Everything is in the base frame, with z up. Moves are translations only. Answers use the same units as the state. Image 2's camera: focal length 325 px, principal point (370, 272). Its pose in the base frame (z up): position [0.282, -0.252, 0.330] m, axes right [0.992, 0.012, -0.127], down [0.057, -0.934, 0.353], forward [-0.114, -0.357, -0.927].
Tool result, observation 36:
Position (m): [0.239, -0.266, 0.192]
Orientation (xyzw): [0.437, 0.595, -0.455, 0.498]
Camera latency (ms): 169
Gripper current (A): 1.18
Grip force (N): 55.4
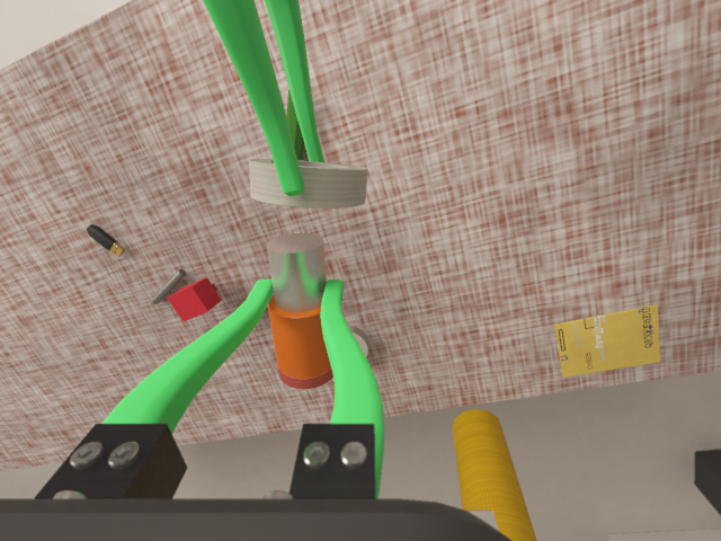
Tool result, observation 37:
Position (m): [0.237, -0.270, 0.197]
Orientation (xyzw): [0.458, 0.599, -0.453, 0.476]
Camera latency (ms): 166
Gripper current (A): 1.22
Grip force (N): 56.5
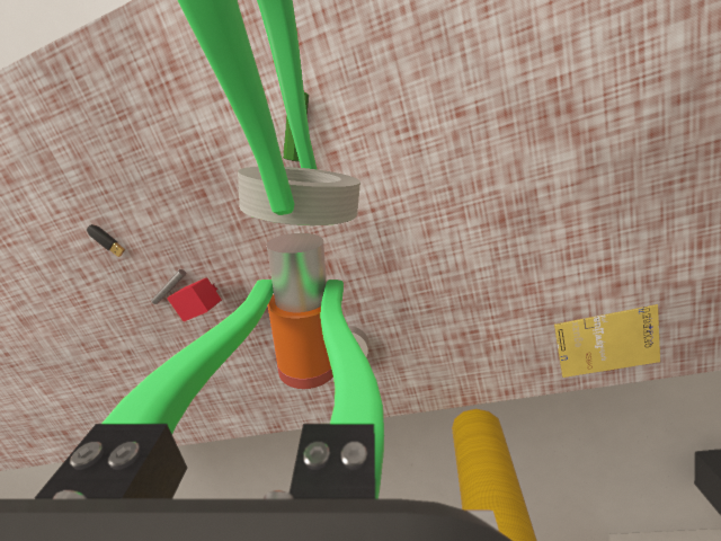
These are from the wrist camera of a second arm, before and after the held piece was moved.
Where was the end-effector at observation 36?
[0.239, -0.266, 0.192]

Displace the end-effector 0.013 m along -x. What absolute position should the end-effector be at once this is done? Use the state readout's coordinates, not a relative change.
[0.224, -0.270, 0.197]

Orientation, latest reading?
[0.458, 0.599, -0.453, 0.476]
